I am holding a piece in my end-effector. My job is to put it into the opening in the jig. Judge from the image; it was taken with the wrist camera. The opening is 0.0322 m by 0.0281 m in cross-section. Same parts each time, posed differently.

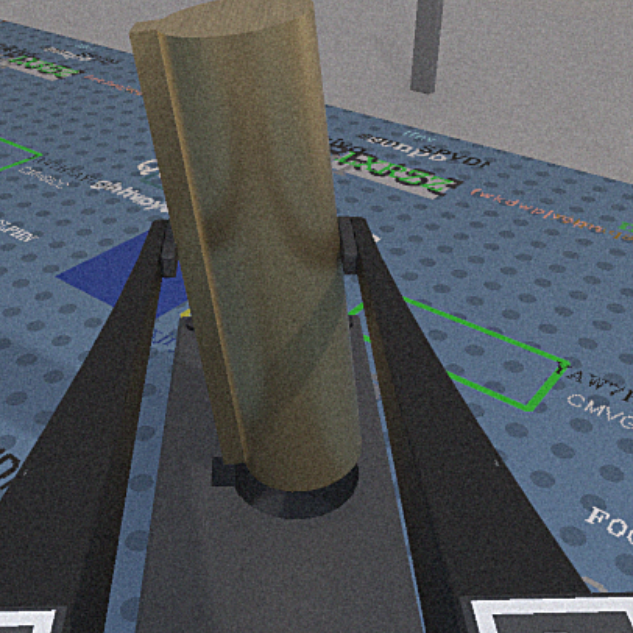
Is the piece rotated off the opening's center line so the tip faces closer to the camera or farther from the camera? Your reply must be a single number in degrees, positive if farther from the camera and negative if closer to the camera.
0
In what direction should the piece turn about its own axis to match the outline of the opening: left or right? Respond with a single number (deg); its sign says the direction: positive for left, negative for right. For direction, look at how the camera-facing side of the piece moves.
-3
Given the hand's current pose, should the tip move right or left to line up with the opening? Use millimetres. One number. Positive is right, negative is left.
-1.6
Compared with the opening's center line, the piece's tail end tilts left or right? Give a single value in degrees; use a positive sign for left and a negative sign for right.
8
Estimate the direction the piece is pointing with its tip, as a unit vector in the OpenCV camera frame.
[0.13, 0.86, 0.49]

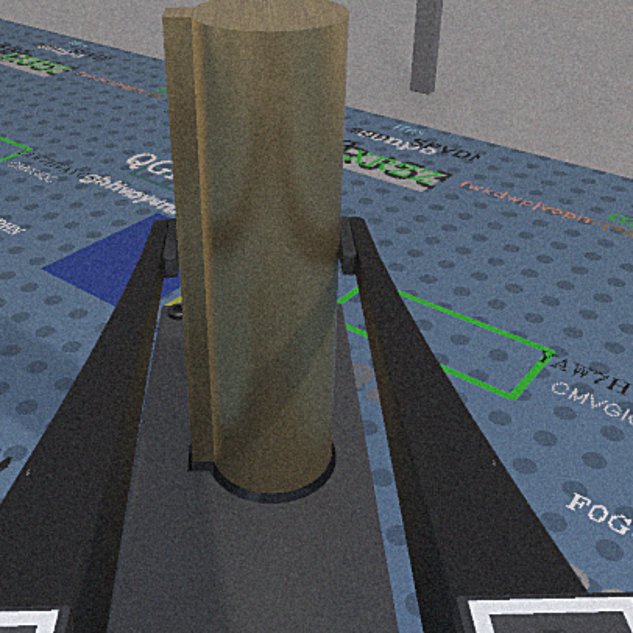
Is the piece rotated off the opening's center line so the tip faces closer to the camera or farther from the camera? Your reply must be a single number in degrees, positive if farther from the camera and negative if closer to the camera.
0
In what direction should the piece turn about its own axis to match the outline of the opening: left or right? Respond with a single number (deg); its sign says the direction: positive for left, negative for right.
0
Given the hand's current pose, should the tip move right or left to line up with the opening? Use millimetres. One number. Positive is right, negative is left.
0.0
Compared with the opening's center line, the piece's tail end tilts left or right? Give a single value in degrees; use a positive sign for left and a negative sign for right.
0
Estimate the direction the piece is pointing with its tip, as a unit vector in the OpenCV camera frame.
[0.00, 0.87, 0.49]

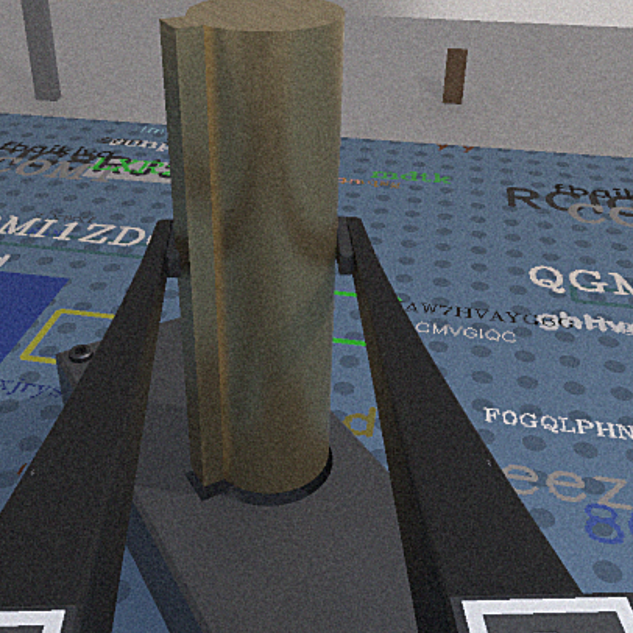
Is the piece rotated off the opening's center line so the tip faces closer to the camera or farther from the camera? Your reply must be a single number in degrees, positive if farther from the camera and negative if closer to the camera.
0
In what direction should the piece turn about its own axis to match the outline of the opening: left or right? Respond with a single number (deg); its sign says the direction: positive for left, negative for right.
-1
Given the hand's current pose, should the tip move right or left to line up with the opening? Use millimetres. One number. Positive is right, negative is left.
-0.1
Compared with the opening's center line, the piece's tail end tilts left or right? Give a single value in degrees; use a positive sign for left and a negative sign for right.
0
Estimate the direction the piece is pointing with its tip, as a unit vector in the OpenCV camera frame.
[0.00, 0.87, 0.49]

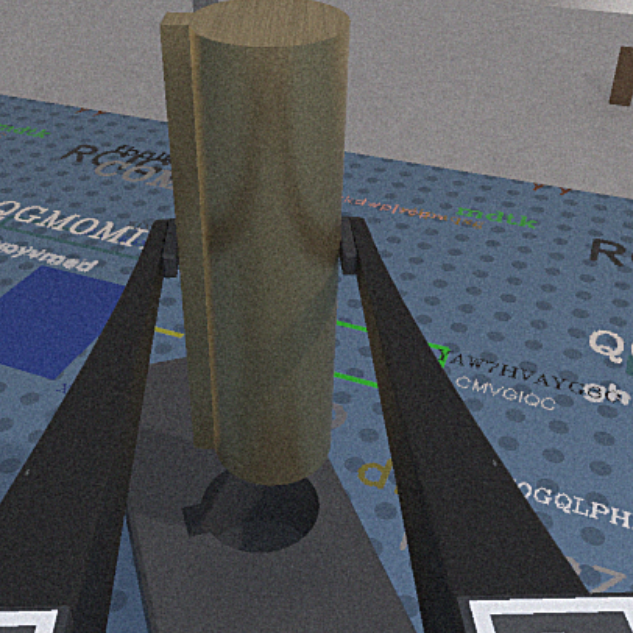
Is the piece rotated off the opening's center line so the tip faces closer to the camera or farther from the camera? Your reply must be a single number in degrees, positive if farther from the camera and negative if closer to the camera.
2
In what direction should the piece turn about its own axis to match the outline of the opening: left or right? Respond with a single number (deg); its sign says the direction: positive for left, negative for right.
-20
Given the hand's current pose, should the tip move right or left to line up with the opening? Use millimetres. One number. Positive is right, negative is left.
-3.0
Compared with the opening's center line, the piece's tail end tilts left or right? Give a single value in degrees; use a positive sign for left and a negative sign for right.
0
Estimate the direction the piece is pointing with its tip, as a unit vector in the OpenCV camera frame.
[0.00, 0.84, 0.54]

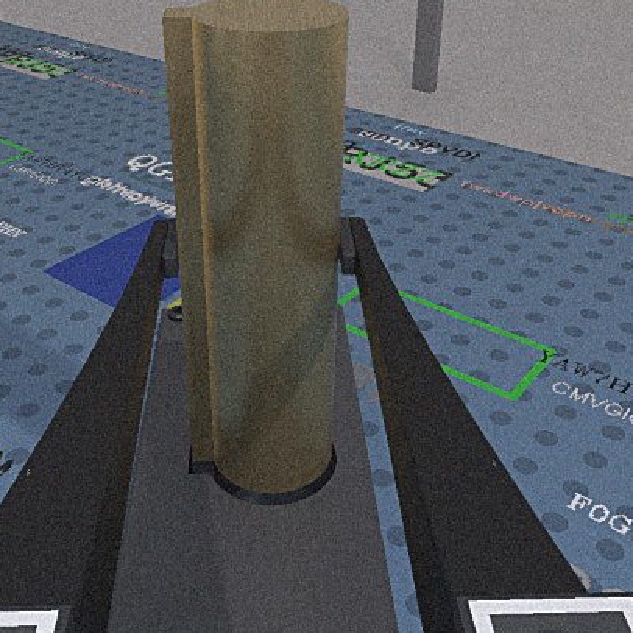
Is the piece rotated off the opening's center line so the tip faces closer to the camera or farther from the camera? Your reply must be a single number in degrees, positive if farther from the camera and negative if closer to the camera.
0
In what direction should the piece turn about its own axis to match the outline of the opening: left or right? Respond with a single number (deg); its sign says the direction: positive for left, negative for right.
0
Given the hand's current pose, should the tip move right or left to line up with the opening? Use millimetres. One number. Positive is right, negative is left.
0.0
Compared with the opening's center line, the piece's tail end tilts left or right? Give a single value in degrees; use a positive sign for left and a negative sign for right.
0
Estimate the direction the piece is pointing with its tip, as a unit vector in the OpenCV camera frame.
[0.00, 0.87, 0.49]

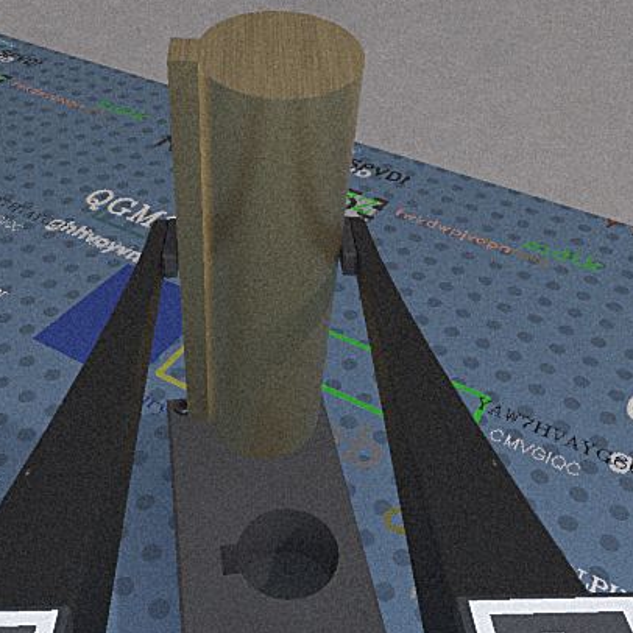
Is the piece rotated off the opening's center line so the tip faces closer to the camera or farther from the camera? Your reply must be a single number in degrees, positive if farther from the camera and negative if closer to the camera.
8
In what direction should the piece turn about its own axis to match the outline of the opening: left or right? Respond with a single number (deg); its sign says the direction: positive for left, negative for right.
-7
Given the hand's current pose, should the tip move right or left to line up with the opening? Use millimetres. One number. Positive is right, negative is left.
7.3
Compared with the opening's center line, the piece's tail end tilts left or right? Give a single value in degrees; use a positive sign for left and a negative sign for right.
-1
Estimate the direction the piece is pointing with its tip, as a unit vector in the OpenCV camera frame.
[-0.04, 0.72, 0.70]

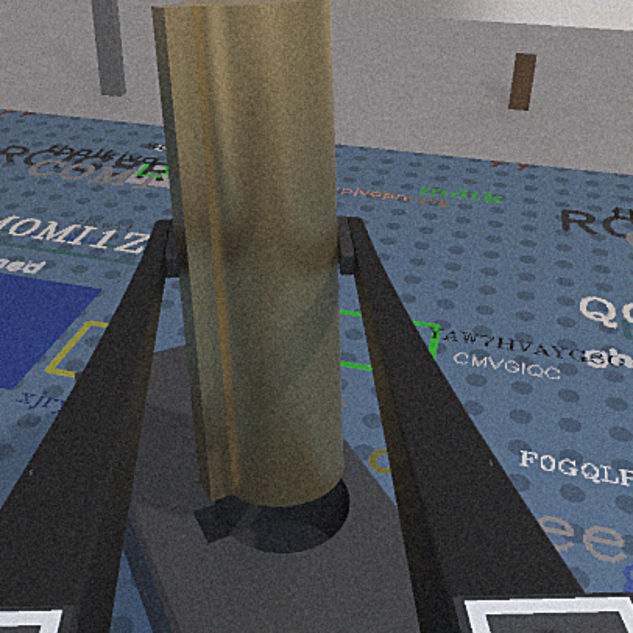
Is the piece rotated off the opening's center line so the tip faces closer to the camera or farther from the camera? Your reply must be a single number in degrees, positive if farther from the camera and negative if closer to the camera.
-8
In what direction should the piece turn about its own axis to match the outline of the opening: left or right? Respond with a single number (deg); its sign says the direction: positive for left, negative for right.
1
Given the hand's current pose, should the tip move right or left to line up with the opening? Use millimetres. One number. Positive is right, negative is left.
0.2
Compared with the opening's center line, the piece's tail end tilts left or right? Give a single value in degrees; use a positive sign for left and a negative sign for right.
3
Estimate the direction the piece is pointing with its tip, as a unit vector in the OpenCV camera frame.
[0.05, 0.93, 0.36]

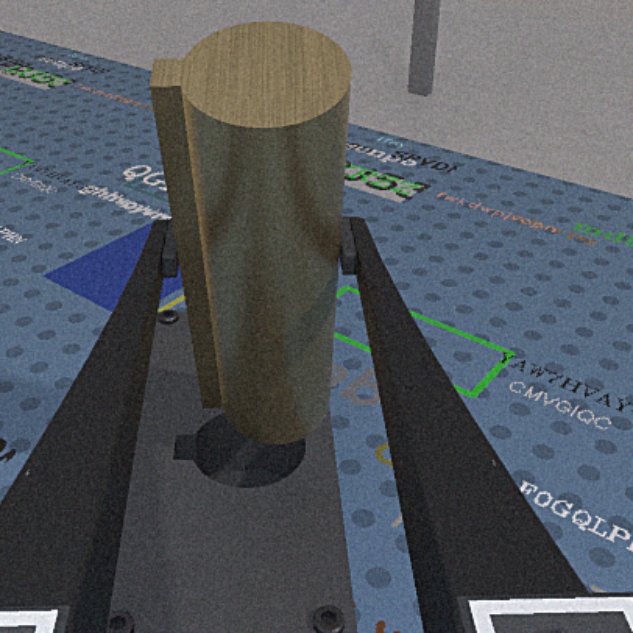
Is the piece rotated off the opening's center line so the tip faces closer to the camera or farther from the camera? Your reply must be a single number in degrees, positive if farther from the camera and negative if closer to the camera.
20
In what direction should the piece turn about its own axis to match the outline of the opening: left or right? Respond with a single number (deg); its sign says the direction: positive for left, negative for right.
-2
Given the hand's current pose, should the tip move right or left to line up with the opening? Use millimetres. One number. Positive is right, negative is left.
-6.7
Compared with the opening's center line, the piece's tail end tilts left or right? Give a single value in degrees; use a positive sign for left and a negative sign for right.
1
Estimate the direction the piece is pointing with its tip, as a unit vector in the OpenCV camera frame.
[0.01, 0.65, 0.76]
